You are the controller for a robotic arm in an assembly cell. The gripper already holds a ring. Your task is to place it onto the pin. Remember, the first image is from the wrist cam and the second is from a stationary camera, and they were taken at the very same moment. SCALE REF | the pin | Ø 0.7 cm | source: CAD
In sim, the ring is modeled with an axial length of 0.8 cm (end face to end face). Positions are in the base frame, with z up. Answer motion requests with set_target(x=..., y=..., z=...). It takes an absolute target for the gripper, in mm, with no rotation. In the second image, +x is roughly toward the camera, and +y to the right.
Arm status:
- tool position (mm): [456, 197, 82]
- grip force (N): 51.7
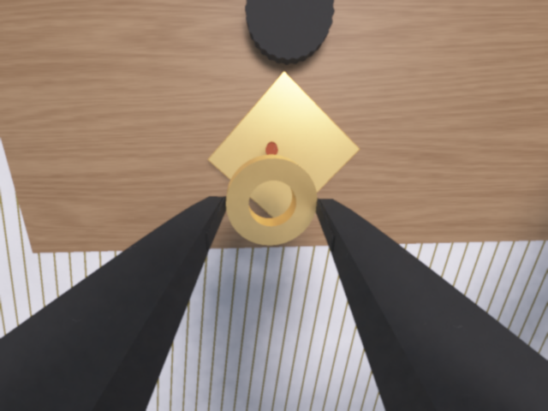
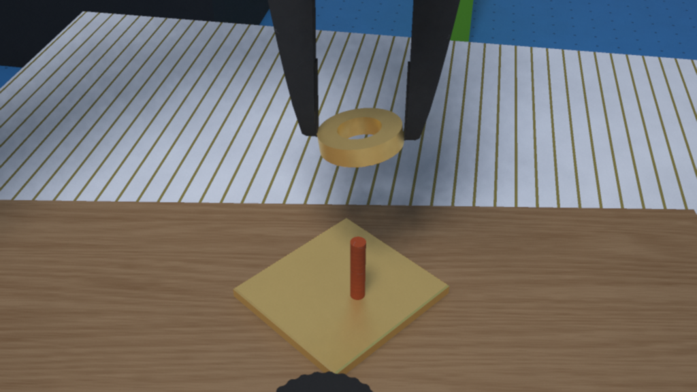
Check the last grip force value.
51.7 N
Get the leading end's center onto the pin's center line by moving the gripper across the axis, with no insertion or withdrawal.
set_target(x=473, y=198, z=82)
